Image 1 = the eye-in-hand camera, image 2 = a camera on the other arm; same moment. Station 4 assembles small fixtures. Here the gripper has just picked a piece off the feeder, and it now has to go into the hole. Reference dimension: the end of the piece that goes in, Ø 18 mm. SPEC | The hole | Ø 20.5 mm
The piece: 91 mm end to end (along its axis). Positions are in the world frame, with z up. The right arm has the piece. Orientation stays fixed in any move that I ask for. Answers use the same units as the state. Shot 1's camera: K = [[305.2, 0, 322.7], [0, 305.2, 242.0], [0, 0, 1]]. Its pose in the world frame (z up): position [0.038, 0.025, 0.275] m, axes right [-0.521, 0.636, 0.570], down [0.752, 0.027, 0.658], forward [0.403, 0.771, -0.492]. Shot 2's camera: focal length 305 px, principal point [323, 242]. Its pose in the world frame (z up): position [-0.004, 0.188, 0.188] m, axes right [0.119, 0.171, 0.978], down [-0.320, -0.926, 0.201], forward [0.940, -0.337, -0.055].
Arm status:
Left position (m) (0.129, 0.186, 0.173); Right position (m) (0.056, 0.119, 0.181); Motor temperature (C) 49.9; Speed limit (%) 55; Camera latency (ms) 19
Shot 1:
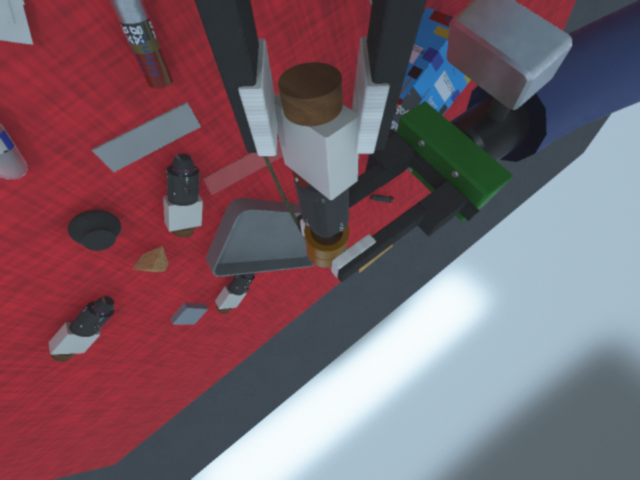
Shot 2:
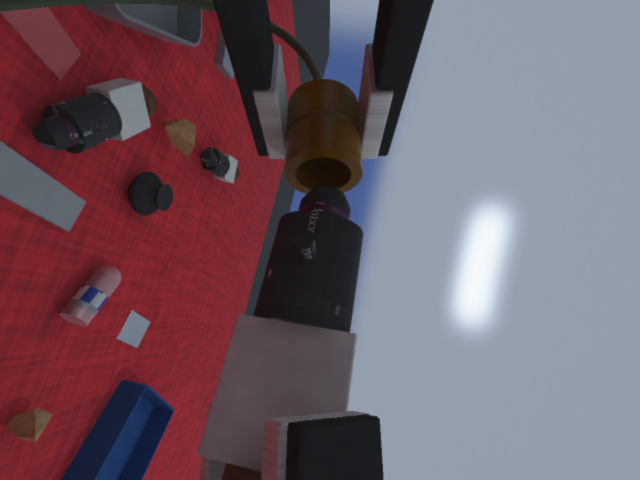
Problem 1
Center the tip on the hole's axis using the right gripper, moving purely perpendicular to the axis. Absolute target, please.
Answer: (0.055, 0.120, 0.179)
